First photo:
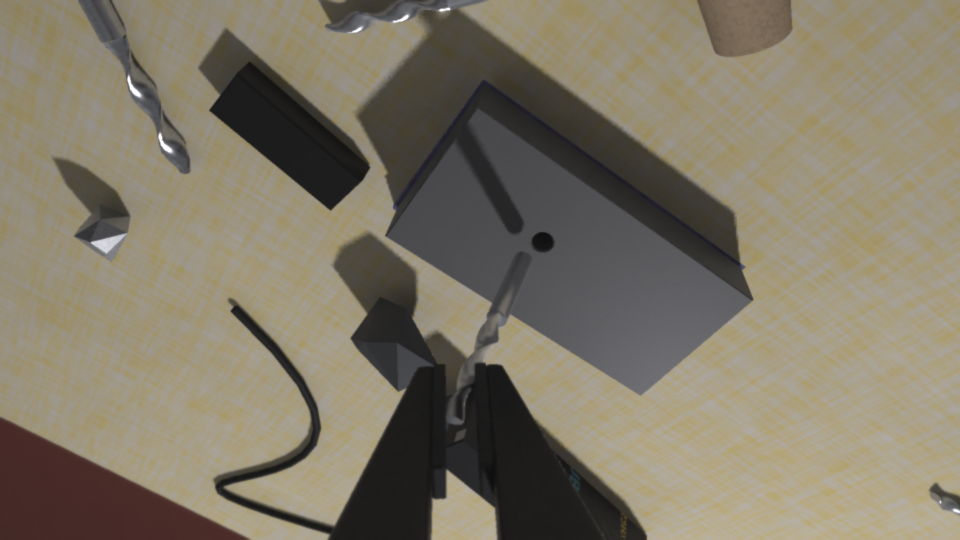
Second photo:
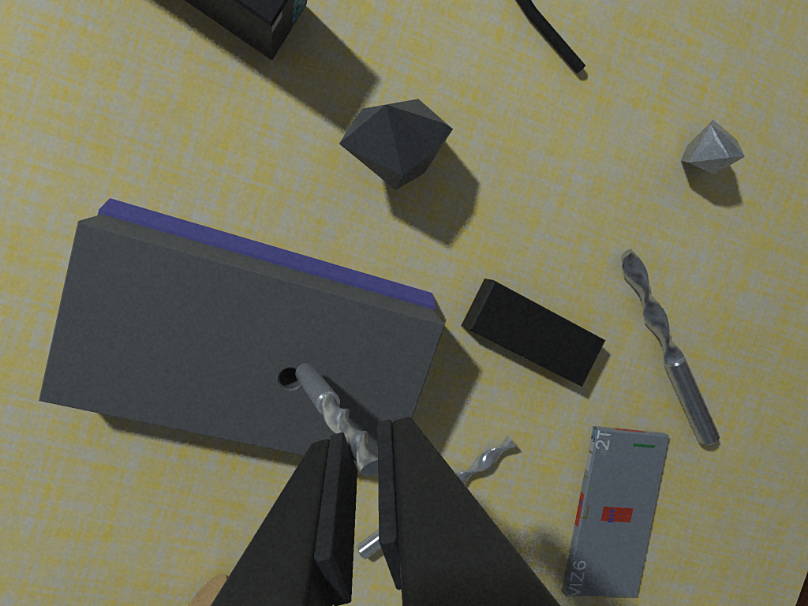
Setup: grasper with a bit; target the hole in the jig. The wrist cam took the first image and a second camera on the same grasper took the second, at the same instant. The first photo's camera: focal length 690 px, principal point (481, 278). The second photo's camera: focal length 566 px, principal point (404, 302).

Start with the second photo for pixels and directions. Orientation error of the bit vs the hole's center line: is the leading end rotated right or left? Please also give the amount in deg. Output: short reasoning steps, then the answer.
Leading end at (305, 372)
50 mm back along its center line: (362, 449)
If it were straight, that would be at (309, 485)
The difference has a component of 53.1 px right
At about 6.3 px/mm, that's 53.1 / 6.3 = 8.4 mm
Its tail end leans asin(8.4 / 50) = 10° that way, so its leading end points left
So: left, 10 degrees
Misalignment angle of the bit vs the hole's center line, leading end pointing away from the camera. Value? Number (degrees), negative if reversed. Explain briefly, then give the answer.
Leading end at (305, 372)
50 mm back along its center line: (362, 449)
If it were straight, that would be at (309, 485)
The difference has a component of 30.1 px toward the camera
At about 5.64 px/mm, that's 30.1 / 5.64 = 5.3 mm
Its tail end leans asin(5.3 / 50) = 6° that way, so its leading end points away from the camera
So: 6
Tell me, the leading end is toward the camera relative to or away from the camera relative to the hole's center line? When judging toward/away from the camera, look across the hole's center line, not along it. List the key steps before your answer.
The second photo: leading end at (305, 372), hole at (290, 379)
The first photo: leading end at (523, 258), hole at (542, 242)
Let g be the gap along the axis, d the offset away from the second photo's camera, and s the offset to the right in the second photo
s ≈ 3.6 mm
In the second photo it looks -1.6 mm out along the axis: 0.37 g + 0.93 d - 0.03 s = -1.6
In the first photo it looks 4.5 mm out along the axis: 0.5 g - 0.82 d - 0.27 s = 4.5
Solving: g = 5.0 mm, d = -3.6 mm
So: toward
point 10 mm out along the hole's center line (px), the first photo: (541, 262)
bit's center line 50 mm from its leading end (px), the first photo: (462, 394)
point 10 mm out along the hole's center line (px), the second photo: (290, 394)
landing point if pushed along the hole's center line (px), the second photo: (305, 365)
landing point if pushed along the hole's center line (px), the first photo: (524, 248)
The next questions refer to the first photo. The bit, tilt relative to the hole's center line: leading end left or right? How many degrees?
right, 11 degrees
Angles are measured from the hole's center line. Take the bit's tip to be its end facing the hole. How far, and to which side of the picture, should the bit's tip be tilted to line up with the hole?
11° to the left
